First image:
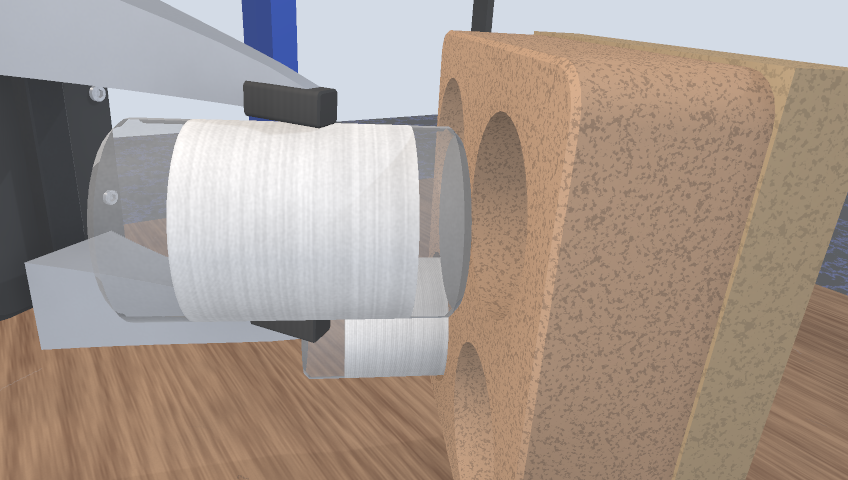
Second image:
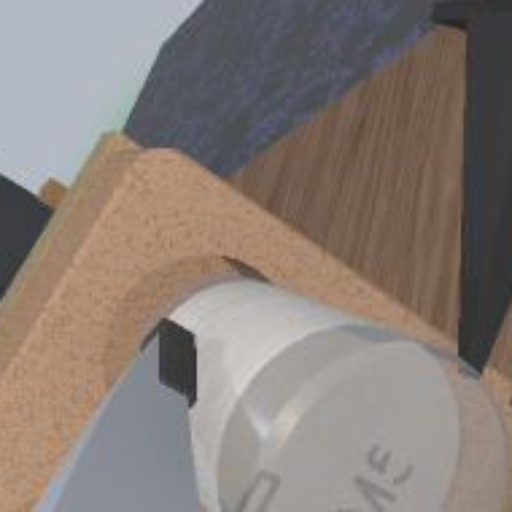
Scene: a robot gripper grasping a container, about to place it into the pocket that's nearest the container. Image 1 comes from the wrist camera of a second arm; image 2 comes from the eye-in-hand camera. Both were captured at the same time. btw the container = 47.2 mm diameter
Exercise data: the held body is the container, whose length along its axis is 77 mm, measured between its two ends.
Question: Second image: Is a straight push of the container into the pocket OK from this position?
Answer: Yes. It's lined up and straight, so slide it straight in.
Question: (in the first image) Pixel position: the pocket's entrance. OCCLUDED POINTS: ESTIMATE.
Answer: (494, 216)
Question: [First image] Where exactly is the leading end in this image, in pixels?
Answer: (453, 222)
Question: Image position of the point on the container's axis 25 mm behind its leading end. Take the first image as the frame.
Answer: (352, 222)
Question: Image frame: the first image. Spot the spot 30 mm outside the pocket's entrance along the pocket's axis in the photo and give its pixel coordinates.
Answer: (375, 215)
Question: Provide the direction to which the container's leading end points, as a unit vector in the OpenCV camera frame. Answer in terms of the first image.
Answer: [0.99, 0.00, 0.13]
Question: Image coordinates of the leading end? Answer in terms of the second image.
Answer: (222, 370)
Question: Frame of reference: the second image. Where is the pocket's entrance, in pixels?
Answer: (203, 355)
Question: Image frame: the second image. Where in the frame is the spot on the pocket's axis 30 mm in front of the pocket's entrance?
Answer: (247, 386)
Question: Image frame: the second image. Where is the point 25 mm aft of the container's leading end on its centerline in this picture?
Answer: (262, 399)
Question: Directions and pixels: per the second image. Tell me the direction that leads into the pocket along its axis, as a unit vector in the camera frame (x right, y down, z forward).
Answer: [-0.37, -0.15, 0.92]
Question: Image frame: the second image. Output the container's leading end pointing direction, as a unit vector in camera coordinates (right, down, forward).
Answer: [-0.37, -0.16, 0.92]
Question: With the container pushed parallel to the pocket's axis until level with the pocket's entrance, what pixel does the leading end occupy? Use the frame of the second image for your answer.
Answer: (208, 360)
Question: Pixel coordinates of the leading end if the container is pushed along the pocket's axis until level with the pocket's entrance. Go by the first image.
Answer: (493, 222)
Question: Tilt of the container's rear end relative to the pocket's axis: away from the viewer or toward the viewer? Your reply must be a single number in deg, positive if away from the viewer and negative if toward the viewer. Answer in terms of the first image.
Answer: 0
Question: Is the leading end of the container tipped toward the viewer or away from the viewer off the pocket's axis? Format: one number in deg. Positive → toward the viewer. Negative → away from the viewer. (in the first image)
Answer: 0
